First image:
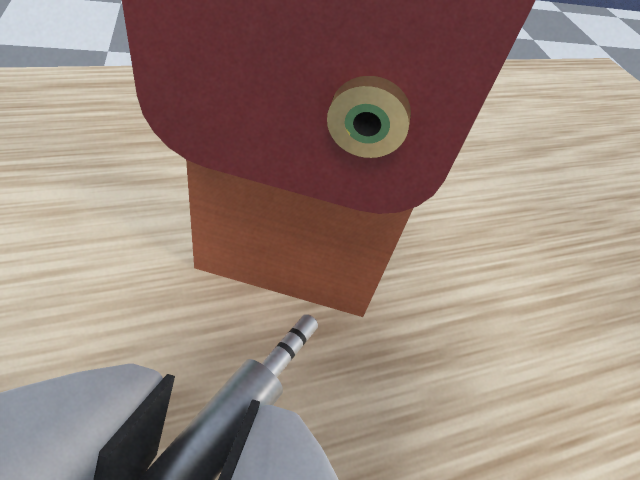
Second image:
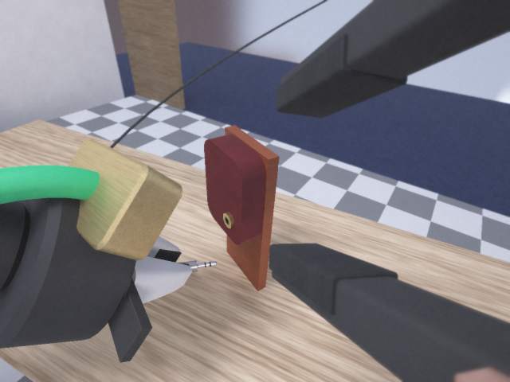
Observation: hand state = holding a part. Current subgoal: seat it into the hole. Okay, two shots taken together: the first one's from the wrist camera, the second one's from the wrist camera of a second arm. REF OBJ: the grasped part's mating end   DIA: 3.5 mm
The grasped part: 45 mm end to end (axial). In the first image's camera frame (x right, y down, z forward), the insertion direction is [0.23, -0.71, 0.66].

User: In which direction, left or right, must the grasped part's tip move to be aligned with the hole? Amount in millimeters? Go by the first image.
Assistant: right, 0.2 mm

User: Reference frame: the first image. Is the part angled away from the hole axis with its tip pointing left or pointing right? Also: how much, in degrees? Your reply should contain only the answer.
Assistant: right, 21 degrees

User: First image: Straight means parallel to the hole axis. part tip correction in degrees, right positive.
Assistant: -21

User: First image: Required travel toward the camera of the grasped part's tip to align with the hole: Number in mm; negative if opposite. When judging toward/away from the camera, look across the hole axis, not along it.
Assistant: 36.8

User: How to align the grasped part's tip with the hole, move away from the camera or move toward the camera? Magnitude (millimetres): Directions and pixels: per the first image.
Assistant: toward, 36.8 mm

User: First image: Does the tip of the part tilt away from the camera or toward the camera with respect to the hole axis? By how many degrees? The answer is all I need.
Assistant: away, 1 degree

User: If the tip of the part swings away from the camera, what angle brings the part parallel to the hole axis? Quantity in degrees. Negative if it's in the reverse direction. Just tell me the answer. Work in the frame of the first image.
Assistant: -1
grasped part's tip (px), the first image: [311, 319]
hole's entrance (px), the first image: [367, 124]
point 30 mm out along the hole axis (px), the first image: [317, 304]
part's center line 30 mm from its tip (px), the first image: [192, 461]
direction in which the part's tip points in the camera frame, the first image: [0.56, -0.56, 0.61]
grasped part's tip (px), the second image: [216, 263]
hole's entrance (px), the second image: [227, 220]
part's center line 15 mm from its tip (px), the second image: [195, 266]
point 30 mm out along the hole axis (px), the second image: [185, 237]
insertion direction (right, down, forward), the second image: [0.83, -0.30, 0.47]
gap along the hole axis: 9.3 mm
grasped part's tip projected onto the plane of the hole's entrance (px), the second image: [227, 258]
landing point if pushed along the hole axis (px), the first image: [322, 280]

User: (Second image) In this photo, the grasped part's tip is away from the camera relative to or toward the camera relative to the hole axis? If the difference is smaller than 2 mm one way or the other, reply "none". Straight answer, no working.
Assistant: away

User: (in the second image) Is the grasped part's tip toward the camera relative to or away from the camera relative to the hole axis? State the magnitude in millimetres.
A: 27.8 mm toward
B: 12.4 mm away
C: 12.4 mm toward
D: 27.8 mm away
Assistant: D
